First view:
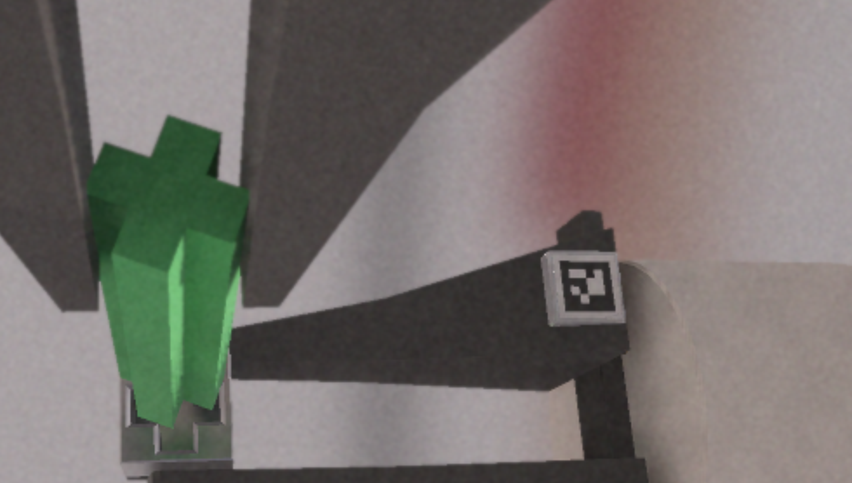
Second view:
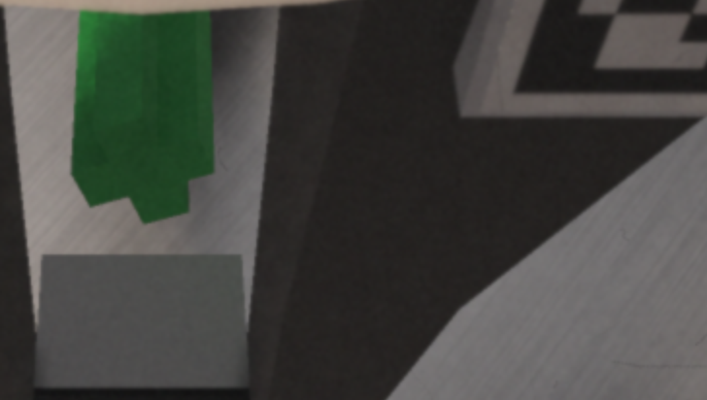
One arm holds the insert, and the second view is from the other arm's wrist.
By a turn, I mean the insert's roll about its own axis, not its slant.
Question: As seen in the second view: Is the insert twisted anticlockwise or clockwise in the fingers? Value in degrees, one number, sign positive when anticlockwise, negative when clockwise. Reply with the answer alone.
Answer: 21

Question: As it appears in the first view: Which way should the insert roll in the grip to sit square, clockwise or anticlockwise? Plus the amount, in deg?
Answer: anticlockwise, 21 degrees

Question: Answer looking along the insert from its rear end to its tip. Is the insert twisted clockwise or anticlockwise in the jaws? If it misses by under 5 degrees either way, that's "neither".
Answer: clockwise

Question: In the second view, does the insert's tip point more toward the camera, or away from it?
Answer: toward
